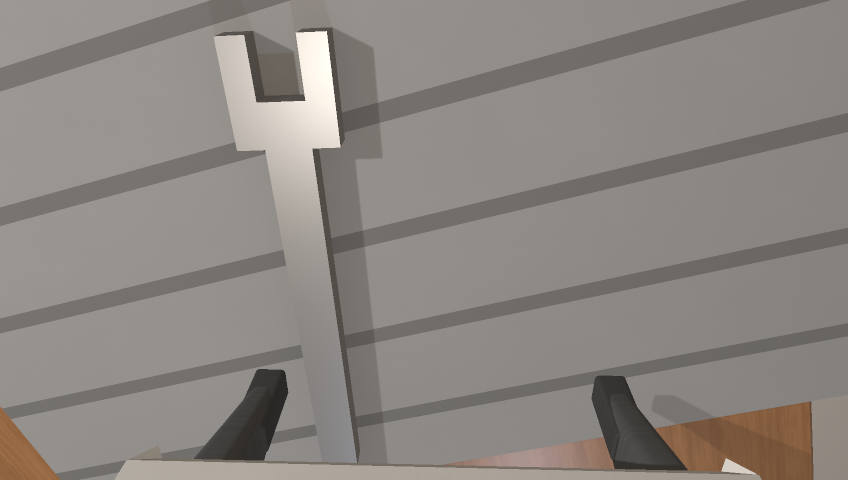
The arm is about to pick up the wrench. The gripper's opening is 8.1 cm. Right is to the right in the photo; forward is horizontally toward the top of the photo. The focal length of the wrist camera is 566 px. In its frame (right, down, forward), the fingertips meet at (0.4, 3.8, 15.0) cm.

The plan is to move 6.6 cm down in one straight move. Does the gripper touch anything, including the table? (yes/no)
no
